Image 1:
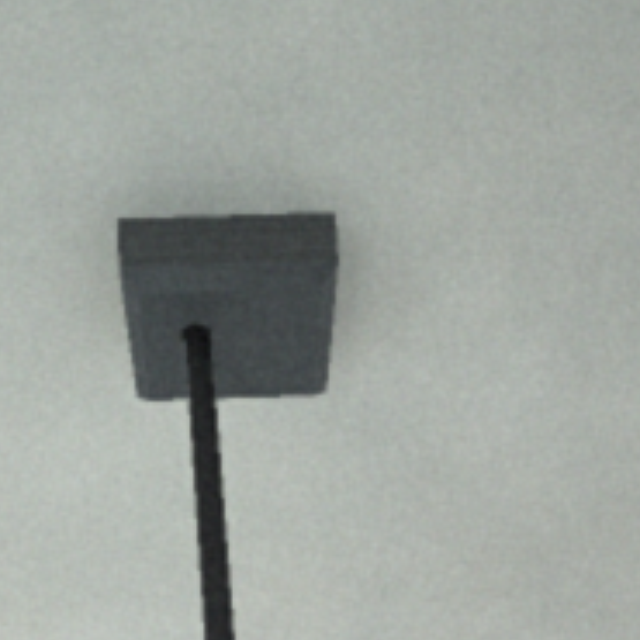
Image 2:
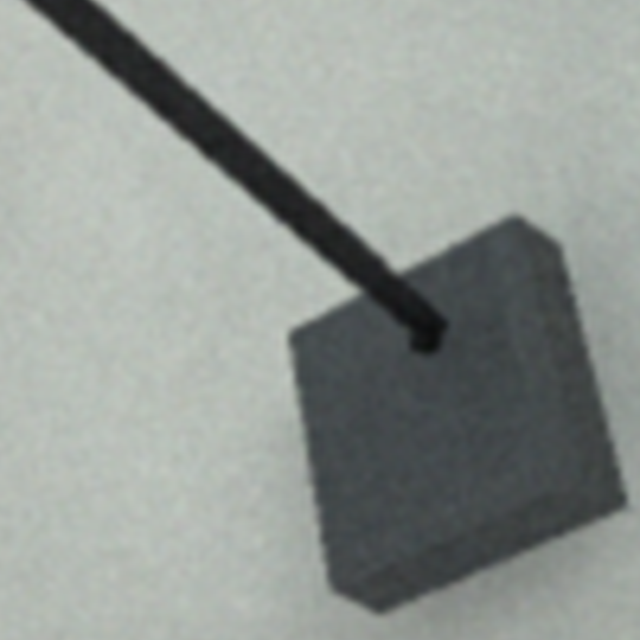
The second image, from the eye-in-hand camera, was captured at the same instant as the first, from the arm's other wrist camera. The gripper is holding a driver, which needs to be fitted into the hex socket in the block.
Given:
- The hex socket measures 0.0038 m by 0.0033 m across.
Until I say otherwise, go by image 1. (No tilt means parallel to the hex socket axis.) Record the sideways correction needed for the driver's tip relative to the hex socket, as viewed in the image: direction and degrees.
Right, 1.8°
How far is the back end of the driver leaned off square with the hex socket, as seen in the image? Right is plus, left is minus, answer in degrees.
1.8°
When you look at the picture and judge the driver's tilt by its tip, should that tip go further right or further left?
The tip should go further right.
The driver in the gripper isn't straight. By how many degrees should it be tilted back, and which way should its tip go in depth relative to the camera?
9.3°, tip toward the camera
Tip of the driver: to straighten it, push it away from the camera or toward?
Toward
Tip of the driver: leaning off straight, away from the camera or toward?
Away
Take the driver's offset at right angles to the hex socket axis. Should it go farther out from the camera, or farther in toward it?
Farther out from the camera, 1 mm.
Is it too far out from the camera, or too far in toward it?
Too far in toward the camera, 1 mm.
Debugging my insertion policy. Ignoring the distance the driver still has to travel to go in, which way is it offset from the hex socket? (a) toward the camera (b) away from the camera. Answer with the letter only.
a
